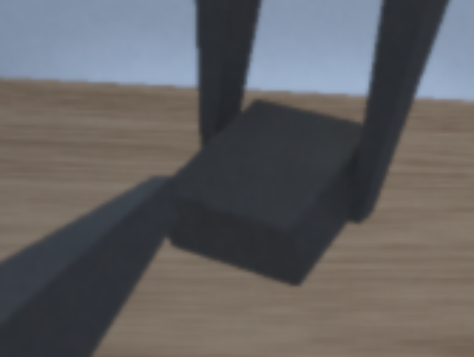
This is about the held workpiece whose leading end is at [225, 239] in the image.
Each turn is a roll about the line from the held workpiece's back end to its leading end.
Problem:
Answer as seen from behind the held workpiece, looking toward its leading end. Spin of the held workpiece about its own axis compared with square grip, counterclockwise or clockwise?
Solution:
clockwise
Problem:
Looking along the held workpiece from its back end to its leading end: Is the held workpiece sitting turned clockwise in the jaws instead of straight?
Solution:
yes
